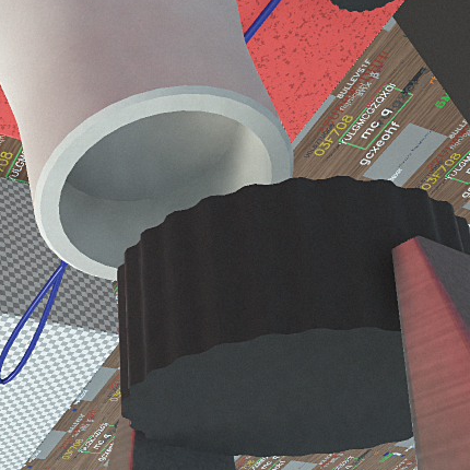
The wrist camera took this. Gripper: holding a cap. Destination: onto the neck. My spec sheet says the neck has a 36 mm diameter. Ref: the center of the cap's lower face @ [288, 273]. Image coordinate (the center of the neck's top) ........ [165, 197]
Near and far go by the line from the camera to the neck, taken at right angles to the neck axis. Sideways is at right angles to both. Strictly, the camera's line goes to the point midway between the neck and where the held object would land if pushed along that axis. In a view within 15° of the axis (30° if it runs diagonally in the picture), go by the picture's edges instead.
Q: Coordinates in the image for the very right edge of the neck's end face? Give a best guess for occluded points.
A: [288, 151]
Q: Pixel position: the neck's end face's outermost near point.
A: [127, 106]
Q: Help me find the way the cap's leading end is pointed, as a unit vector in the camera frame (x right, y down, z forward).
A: [0.00, -0.88, 0.47]
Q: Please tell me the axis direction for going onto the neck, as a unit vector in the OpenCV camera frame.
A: [-0.15, -0.74, 0.65]
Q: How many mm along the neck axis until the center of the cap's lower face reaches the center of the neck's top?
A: 17.7 mm
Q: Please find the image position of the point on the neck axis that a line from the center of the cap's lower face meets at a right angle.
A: [197, 296]
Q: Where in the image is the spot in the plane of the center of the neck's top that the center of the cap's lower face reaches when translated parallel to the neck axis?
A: [247, 176]
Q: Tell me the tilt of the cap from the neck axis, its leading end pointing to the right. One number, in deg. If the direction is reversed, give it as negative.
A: 13
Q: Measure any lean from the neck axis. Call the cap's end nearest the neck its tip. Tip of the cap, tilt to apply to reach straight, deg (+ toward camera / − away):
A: -10°
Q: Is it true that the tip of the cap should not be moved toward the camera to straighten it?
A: Yes
